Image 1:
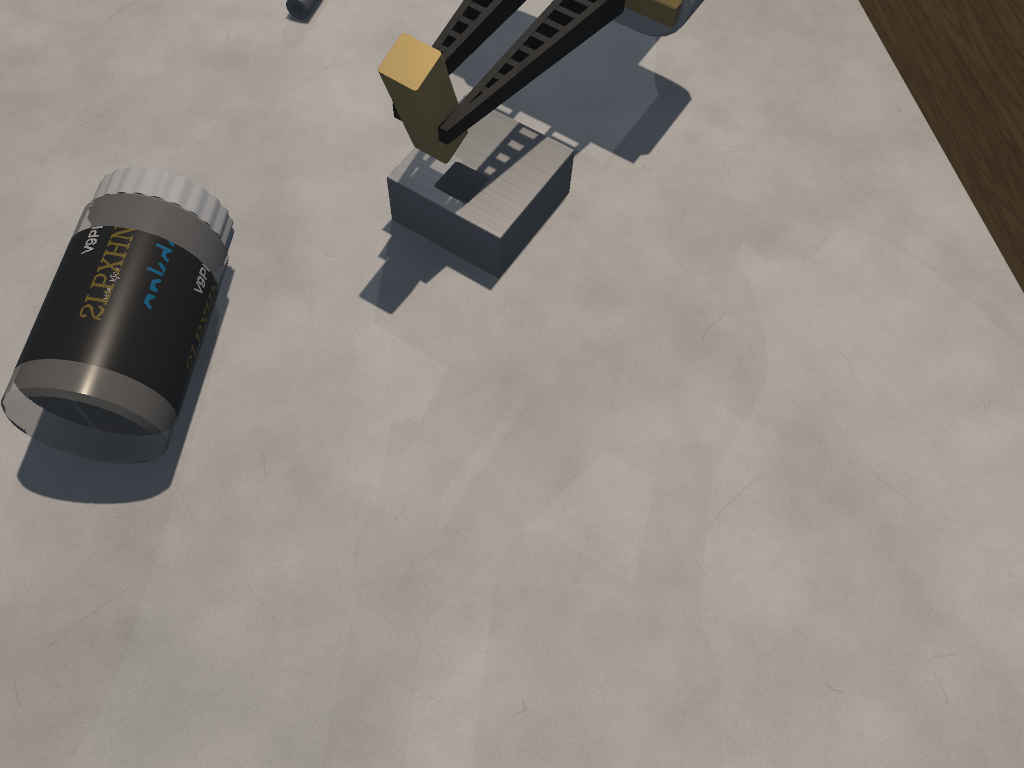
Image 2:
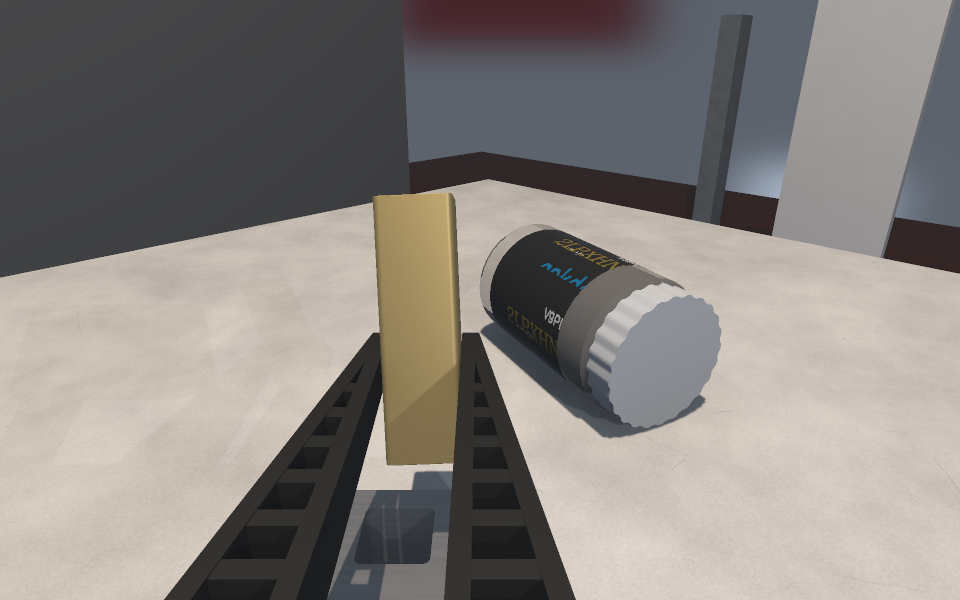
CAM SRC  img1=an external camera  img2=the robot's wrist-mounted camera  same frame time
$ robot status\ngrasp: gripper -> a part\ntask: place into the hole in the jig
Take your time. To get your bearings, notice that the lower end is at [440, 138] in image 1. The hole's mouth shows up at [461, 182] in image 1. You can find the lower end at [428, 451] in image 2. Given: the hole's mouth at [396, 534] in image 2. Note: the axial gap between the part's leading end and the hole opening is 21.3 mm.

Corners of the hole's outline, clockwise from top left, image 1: [456, 160], [490, 178], [466, 204], [432, 186]
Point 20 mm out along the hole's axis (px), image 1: [460, 146]
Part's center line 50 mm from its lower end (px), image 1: [412, 68]
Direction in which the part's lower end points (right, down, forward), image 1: [0.12, 0.20, 0.97]
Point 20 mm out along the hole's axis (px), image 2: [391, 462]
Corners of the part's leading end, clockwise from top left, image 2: [397, 441], [466, 438], [463, 463], [385, 466]
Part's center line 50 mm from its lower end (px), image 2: [417, 217]
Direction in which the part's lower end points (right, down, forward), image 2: [0.04, 1.00, 0.06]
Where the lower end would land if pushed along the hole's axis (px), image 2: [431, 528]
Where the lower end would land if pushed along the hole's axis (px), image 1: [442, 176]
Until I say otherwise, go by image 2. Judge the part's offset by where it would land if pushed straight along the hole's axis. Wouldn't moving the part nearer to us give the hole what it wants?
Yes
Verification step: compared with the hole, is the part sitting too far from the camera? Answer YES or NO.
YES
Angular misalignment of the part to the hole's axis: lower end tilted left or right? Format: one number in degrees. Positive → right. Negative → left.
0
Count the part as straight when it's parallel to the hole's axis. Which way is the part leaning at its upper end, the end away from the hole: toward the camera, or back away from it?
Back away from it
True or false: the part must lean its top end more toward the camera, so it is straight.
True
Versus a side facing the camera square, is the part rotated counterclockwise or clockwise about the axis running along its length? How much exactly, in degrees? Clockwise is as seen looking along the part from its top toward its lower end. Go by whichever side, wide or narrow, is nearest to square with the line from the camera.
Clockwise, 6 degrees
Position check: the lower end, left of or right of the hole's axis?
Right
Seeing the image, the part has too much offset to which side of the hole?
The right
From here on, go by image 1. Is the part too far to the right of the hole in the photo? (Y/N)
N
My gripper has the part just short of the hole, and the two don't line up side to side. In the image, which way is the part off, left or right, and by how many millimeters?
Left, 7.4 mm
